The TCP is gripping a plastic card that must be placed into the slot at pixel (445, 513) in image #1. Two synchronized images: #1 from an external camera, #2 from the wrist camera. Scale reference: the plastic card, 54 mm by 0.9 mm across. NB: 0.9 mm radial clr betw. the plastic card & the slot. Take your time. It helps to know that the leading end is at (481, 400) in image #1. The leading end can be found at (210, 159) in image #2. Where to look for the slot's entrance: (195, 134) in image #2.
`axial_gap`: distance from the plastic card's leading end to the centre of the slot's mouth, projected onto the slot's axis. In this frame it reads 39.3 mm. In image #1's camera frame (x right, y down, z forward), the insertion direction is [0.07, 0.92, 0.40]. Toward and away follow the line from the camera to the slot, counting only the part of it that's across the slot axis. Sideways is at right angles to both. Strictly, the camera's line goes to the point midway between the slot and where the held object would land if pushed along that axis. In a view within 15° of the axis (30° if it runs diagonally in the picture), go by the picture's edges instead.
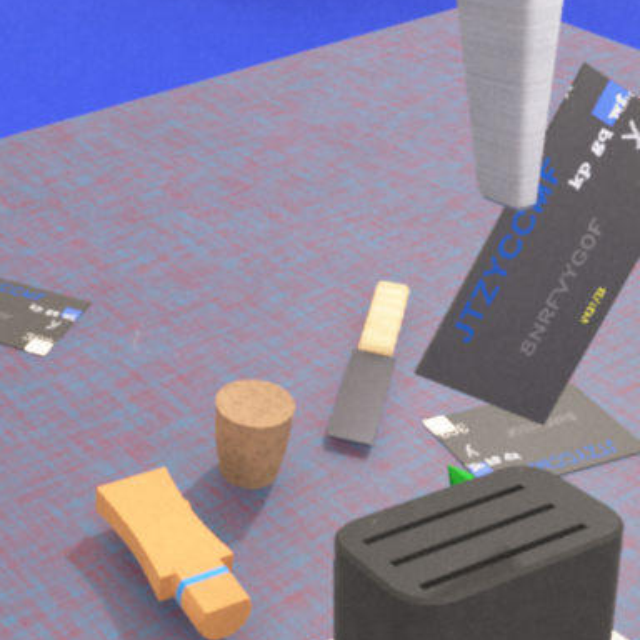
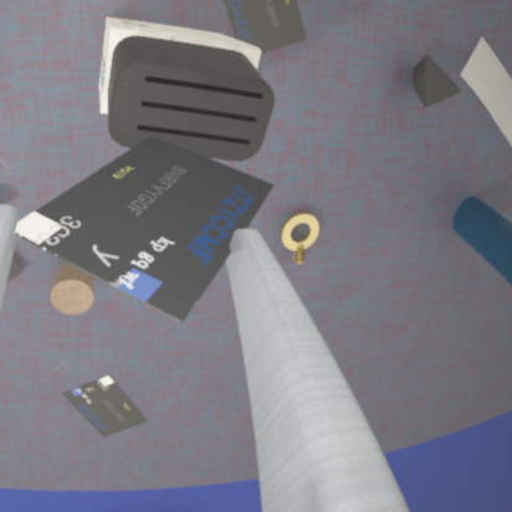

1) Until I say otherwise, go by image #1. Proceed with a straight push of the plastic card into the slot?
No. Tilt the plastic card's rear end 25° to the left and 21° nearer to the camera, pivoting on its leading end. Shift the plastic card 7.9 mm to the left and 5.6 mm further from the camera. Then push it straight in.
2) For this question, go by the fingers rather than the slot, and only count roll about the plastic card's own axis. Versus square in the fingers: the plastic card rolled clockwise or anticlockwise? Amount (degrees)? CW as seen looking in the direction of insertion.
clockwise, 1°
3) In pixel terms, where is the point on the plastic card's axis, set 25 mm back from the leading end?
(528, 316)
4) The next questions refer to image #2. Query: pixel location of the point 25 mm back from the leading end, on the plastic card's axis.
(185, 183)
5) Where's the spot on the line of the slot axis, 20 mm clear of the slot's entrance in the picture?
(202, 156)
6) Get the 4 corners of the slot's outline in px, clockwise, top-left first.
(137, 124), (250, 140), (249, 144), (136, 129)
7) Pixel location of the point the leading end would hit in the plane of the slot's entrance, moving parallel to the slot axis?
(194, 116)
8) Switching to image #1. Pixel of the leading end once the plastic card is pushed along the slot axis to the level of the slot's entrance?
(474, 526)
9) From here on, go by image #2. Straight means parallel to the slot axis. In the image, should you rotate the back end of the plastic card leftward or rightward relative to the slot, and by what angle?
Rightward, 26°
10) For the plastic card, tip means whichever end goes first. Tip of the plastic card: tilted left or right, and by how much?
Right by 26°
